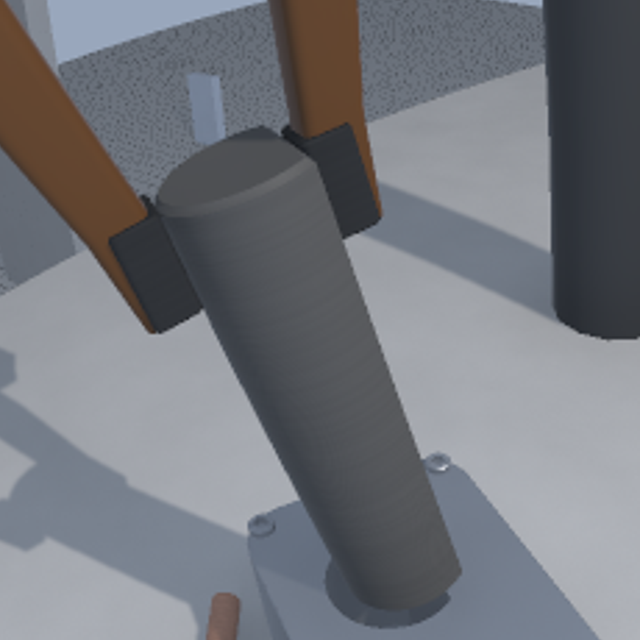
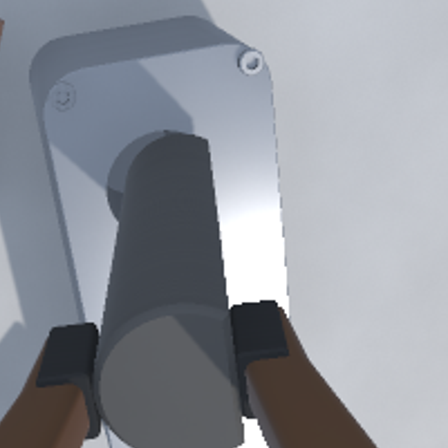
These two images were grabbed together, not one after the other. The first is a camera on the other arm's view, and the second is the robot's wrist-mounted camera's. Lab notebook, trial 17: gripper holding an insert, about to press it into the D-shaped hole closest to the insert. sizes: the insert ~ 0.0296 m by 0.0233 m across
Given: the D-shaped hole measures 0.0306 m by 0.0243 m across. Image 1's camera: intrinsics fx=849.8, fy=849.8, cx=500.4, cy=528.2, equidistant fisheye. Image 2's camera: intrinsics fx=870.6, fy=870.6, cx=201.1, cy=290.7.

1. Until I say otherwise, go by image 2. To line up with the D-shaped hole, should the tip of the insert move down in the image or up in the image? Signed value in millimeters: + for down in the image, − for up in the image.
0.5

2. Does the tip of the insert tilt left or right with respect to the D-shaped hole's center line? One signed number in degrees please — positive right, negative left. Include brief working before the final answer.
Tip at (182, 187)
50 mm back along its center line: (183, 264)
If it were straight, that would be at (237, 265)
The difference has a component of 52.9 px left
At about 4.6 px/mm, that's 52.9 / 4.6 = 11.5 mm
Its rear end leans asin(11.5 / 50) = 13° that way, so its tip points right
Final answer: 13

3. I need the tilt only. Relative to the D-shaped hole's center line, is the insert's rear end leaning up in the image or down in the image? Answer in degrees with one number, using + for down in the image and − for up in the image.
-1

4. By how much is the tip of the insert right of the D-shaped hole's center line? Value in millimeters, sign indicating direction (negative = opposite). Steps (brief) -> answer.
Tip at (182, 187), D-shaped hole at (163, 187)
Gap along the axis ≈ 3.2 mm
Pushed straight in, it lands at (179, 183)
Its miss has a component of 15.4 px right
Scale that way ≈ 3.7 px/mm
Offset = 15.4 / 3.7 = 4.2 mm
Final answer: 4.2

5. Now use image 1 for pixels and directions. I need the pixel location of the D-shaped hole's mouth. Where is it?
(391, 575)

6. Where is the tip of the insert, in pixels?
(406, 559)

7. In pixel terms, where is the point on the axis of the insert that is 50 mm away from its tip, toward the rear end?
(335, 395)

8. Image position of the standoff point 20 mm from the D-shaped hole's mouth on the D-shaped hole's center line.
(385, 513)

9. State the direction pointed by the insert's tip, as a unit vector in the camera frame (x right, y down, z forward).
[0.19, 0.63, 0.75]

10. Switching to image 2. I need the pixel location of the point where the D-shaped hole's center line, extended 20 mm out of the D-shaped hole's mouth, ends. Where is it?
(181, 214)

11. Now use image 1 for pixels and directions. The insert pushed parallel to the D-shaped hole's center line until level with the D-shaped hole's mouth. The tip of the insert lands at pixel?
(407, 569)

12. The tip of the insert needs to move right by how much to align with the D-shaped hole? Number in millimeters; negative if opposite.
-3.9

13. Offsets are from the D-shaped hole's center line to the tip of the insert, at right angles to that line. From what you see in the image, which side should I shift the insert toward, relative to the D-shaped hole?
The left

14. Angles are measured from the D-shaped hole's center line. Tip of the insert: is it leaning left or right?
Right.

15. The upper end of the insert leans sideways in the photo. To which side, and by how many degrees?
Left, 13°
